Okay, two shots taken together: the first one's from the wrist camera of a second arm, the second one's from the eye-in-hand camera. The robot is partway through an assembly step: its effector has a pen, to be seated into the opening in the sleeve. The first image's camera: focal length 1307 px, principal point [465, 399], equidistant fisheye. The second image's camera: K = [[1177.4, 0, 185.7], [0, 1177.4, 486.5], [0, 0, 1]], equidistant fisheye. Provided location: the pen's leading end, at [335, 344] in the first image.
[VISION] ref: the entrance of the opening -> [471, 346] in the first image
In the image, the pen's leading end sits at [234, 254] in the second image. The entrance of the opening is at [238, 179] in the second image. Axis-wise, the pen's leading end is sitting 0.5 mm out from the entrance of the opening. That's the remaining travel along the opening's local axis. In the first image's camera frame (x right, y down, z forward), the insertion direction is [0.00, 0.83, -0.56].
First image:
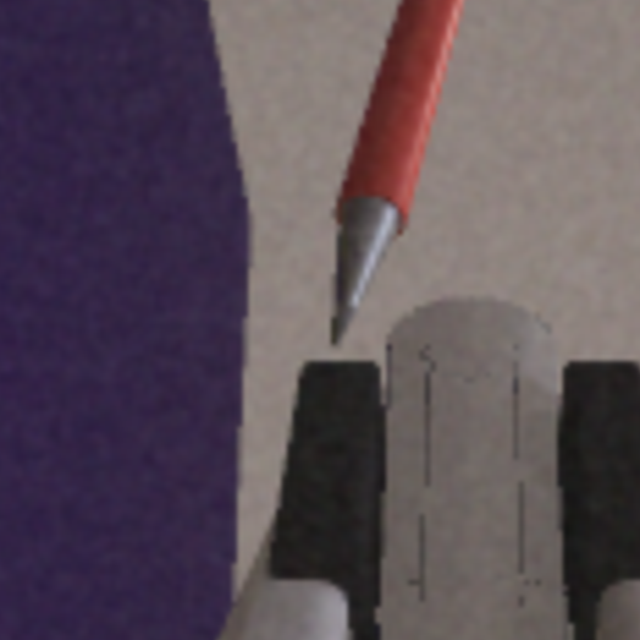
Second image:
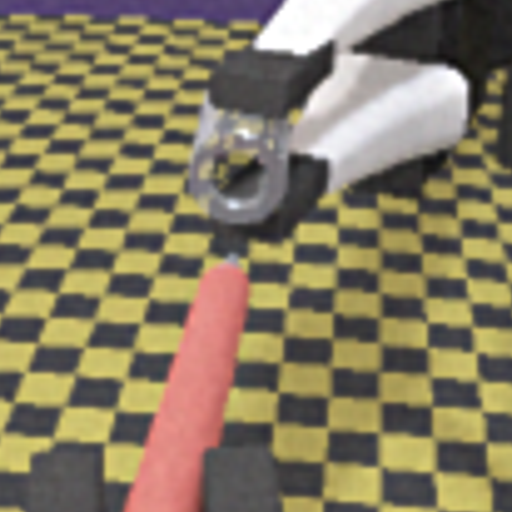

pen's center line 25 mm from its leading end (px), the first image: [381, 176]
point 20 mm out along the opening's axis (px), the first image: [471, 201]
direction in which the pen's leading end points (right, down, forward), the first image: [-0.15, 0.80, -0.58]
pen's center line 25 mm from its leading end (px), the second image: [221, 303]
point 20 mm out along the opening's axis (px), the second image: [232, 229]
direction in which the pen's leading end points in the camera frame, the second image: [0.12, -0.48, 0.87]
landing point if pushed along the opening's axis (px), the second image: [234, 253]
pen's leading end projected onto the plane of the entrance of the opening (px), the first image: [334, 348]
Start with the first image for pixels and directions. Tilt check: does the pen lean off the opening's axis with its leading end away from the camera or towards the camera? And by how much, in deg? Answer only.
1.5 degrees towards
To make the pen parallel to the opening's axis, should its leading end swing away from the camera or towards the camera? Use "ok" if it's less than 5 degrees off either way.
ok
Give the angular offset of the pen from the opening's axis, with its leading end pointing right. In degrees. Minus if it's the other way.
-8.7
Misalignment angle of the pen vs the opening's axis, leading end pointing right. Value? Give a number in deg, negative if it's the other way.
-8.7
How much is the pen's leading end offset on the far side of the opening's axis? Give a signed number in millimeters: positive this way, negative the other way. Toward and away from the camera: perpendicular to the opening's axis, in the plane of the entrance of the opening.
1.2
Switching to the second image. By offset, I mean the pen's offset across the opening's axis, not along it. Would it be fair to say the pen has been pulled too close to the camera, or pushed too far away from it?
pushed
